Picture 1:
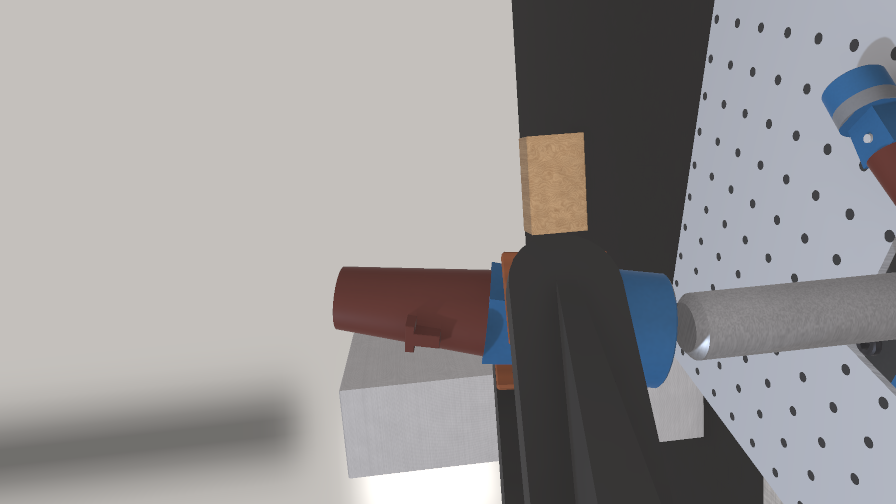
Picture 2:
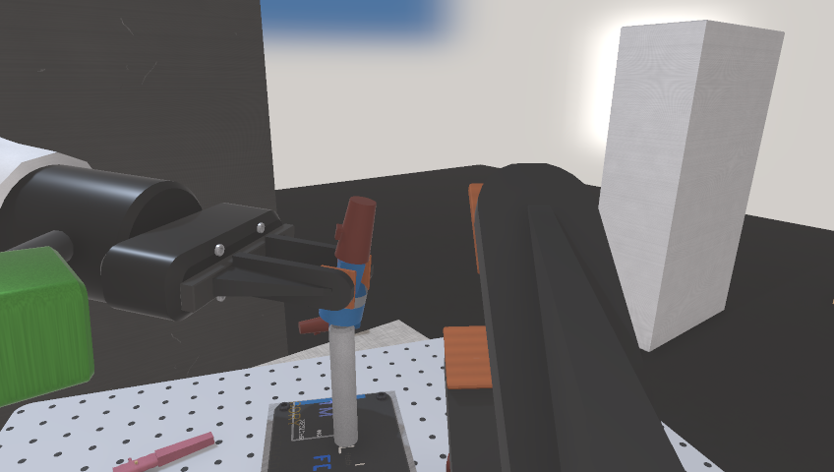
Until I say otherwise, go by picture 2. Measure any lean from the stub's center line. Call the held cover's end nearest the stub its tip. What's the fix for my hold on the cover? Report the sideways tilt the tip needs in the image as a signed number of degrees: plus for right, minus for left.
12°
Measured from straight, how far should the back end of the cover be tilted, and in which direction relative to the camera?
5°, away from the camera
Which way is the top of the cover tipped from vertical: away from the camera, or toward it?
toward
